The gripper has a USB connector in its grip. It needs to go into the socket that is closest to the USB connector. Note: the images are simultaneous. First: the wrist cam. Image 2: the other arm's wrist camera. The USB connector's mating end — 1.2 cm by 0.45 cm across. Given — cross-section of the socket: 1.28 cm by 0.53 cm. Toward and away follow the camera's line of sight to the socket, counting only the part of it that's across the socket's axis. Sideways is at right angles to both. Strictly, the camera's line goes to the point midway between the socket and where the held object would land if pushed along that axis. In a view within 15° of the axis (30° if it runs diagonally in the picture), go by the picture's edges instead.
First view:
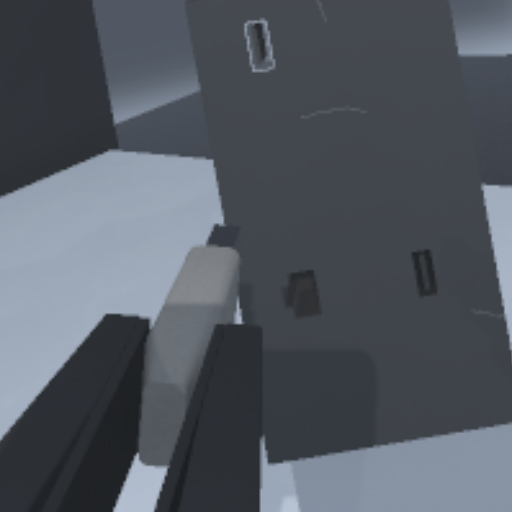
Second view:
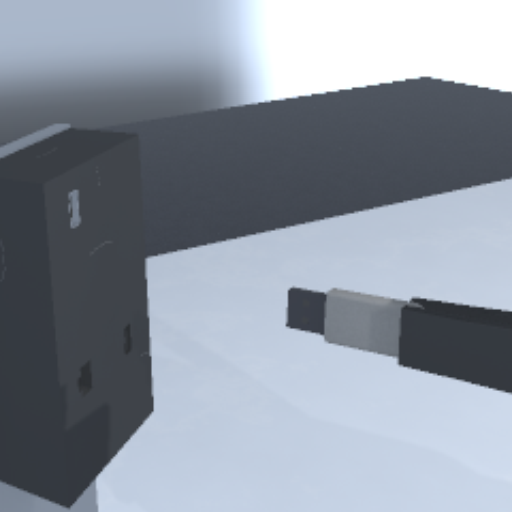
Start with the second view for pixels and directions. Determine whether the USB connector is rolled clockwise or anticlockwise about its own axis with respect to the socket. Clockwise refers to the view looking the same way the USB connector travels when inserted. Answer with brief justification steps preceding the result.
Across its tip, its midline runs from (288, 325) to (290, 287)
Matched to the socket, that would run from (289, 324) to (289, 289)
So it's rolled about 15° clockwise
Final answer: clockwise
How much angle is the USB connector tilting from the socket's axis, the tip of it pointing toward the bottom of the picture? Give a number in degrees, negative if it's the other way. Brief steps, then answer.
Tip at (289, 306)
30 mm back along its center line: (390, 326)
If it were straight, that would be at (390, 326)
The difference has a component of 0.0 px toward the bottom of the picture
At about 3.49 px/mm, that's 0.0 / 3.49 = 0.0 mm
Its tail end leans asin(0.0 / 30) = 0° that way
Final answer: 0
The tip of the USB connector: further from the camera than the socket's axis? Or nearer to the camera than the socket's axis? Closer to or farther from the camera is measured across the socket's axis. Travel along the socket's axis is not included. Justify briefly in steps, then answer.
The second view: tip at (289, 306), socket at (74, 209)
The first view: tip at (224, 259), socket at (259, 46)
Let g be the gap along the axis, d the offset away from the second view's camera, and s the offset downward in the second view
s ≈ 19.6 mm
In the second view it looks 71.4 mm out along the axis: 0.85 g + 0.52 d - 0.02 s = 71.4
In the first view it looks 15.4 mm across the axis (right is positive): 0.95 d + 0.32 s = 15.4
Solving: g = 78.6 mm, d = 9.6 mm
Final answer: further
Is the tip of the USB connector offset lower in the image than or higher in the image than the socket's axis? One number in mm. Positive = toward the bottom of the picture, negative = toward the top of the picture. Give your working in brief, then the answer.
Tip at (289, 306), socket at (74, 209)
Gap along the axis ≈ 78.3 mm
Pushed straight in, it lands at (78, 265)
Its miss has a component of 54.4 px toward the bottom of the picture
Scale that way ≈ 2.77 px/mm
Offset = 54.4 / 2.77 = 19.6 mm
Final answer: 19.6
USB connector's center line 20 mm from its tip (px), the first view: (201, 322)
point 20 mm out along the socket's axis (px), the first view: (248, 61)
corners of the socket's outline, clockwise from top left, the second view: (69, 194), (76, 190), (79, 223), (71, 228)
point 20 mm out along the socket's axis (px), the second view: (122, 216)
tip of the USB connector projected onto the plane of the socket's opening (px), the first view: (275, 125)
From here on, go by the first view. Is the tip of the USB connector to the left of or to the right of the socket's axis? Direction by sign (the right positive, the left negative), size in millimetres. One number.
13.2
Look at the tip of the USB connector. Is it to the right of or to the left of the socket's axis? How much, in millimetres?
right, 13.2 mm
